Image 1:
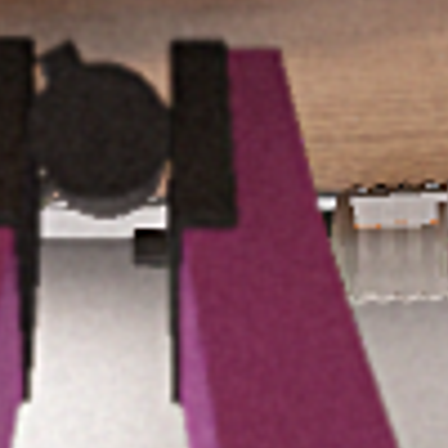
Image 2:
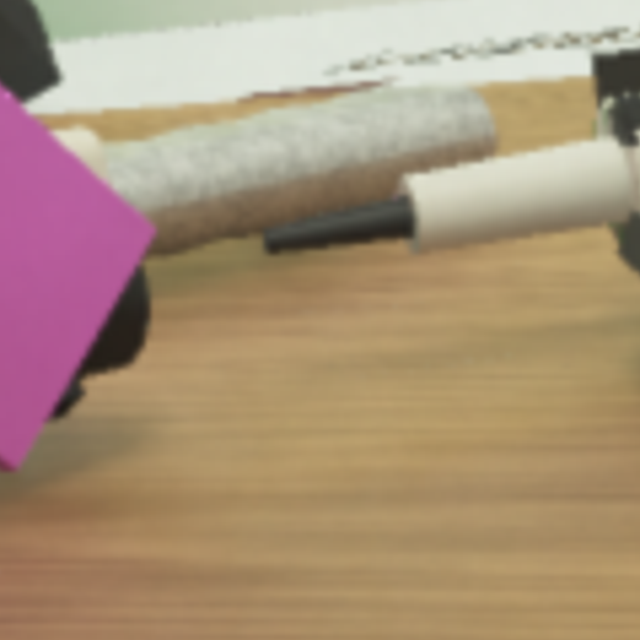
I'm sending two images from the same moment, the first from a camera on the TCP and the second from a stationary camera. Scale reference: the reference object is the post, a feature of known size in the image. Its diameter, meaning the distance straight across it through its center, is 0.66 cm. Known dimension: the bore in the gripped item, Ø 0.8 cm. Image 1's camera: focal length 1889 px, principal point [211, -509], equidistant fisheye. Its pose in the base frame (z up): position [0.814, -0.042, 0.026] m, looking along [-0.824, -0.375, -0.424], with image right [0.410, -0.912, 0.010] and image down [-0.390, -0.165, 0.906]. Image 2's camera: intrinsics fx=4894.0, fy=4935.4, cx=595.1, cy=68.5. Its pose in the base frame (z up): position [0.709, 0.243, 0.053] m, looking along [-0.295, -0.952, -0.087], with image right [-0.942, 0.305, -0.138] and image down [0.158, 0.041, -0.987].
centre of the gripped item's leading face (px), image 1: [105, 160]
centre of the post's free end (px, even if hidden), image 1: [63, 183]
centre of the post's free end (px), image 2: [266, 241]
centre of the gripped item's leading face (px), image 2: [106, 290]
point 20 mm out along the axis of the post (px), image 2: [2, 288]
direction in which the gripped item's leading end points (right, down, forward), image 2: [0.76, -0.16, 0.63]
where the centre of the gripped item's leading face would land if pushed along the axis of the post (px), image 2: [269, 261]
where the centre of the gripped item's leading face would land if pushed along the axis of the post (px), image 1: [62, 169]
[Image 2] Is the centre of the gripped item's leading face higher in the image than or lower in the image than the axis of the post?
lower
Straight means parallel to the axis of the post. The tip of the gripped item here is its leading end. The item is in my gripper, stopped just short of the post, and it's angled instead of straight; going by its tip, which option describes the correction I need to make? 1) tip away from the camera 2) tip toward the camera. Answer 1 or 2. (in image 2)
2
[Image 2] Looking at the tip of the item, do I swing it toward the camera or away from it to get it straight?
Toward
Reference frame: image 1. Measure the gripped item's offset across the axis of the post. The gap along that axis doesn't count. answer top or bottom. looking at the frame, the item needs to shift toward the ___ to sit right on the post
bottom
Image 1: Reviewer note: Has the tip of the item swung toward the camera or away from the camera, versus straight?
The tip has swung 21.5° away from the camera.
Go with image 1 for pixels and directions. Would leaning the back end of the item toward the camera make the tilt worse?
Yes
